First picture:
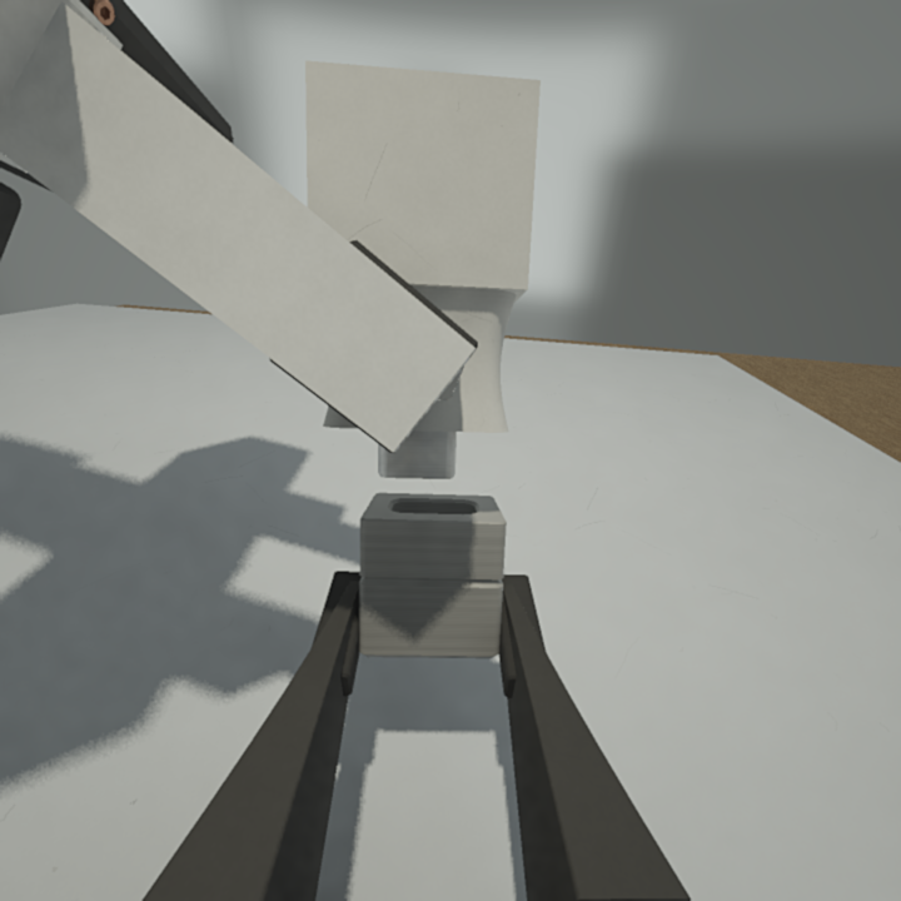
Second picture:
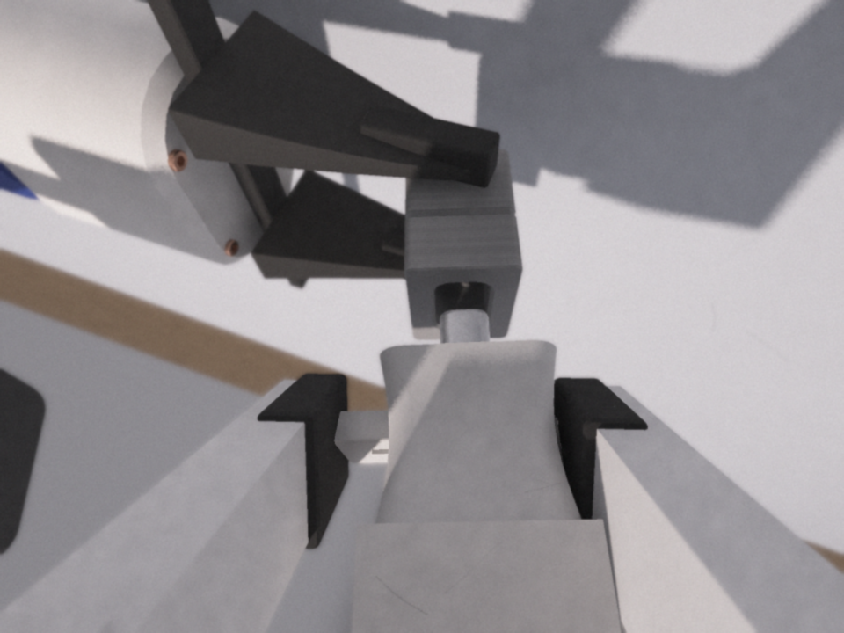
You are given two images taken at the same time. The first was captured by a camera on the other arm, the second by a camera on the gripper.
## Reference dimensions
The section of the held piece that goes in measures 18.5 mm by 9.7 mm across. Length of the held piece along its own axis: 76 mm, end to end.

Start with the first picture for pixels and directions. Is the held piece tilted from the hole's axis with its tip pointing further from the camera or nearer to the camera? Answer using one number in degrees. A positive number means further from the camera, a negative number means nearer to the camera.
0
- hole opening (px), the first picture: (434, 505)
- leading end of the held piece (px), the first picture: (416, 474)
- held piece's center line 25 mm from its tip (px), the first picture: (419, 370)
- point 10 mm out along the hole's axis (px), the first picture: (435, 465)
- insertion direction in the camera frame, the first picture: [-0.04, 0.99, 0.14]
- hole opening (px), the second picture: (461, 308)
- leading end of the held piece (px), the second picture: (463, 329)
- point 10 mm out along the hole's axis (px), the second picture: (463, 348)
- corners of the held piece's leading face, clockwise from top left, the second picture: (440, 310), (487, 308), (483, 346), (443, 348)
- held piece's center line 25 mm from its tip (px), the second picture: (469, 448)
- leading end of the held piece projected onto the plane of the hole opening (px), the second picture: (461, 298)
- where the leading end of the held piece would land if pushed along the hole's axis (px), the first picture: (416, 505)
